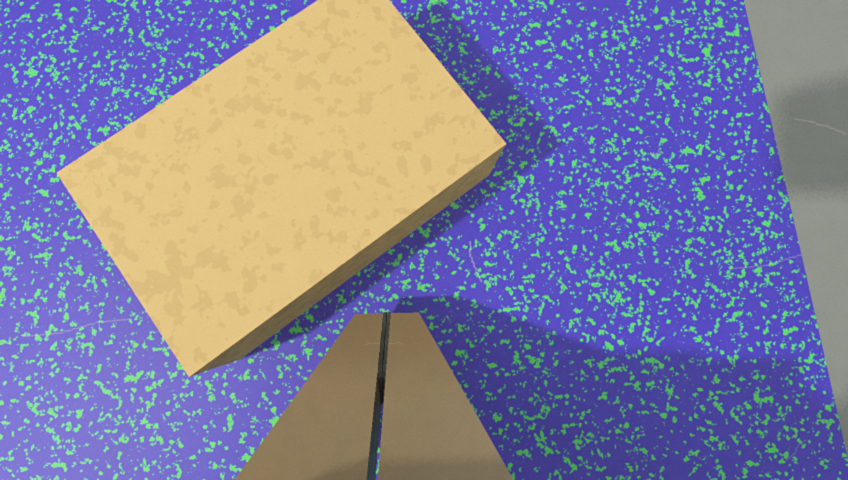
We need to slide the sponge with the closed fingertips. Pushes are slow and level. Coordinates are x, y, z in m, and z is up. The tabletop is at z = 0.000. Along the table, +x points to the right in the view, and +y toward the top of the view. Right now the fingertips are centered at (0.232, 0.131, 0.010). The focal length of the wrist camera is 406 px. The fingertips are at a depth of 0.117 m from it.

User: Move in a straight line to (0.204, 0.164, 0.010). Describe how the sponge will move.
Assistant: It slides, and turns clockwise by about 20° (seen from above).
